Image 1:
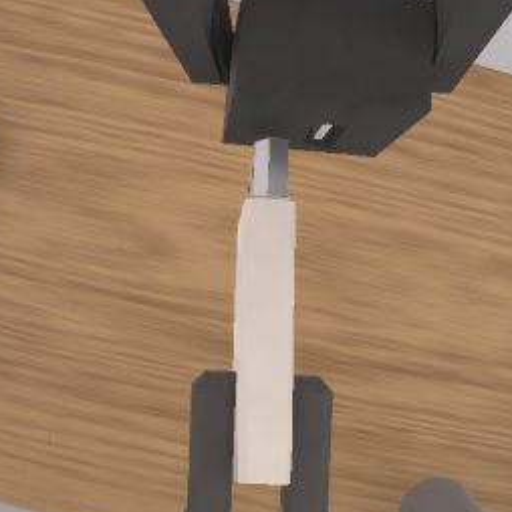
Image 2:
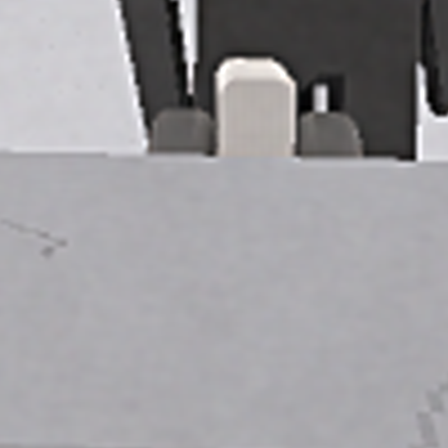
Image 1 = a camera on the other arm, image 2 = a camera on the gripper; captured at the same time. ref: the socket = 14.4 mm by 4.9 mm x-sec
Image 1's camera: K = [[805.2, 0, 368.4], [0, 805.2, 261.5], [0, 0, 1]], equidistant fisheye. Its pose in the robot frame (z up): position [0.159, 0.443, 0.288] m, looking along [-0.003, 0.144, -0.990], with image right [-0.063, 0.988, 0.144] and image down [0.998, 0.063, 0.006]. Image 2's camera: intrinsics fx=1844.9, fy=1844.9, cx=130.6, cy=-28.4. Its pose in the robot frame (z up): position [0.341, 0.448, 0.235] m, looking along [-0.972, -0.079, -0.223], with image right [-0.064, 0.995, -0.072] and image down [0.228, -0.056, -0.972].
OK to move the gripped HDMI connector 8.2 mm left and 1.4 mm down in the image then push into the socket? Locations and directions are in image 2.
No. That move goes the wrong way. Tilt the gripped HDMI connector's back end 10° down in the image, pivoting on its leading end. Shift the gripped HDMI connector 8.2 mm right and 1.4 mm down in the image. Then push it straight in.
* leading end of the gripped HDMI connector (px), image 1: [267, 154]
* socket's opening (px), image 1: [322, 135]
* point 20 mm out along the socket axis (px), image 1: [314, 268]
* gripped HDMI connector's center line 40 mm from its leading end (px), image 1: [260, 433]
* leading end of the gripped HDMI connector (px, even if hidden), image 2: [248, 131]
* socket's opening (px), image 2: [321, 136]
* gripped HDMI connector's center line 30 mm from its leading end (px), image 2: [252, 152]
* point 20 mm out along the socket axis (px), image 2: [327, 183]
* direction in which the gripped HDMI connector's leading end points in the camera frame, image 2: [0.05, 0.02, 1.00]
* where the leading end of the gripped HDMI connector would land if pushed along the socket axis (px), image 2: [248, 122]
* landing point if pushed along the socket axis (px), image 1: [269, 128]
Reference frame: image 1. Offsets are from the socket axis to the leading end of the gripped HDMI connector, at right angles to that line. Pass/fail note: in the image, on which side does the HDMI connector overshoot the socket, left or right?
Left
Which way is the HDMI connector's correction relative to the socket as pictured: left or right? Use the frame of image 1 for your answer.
Right
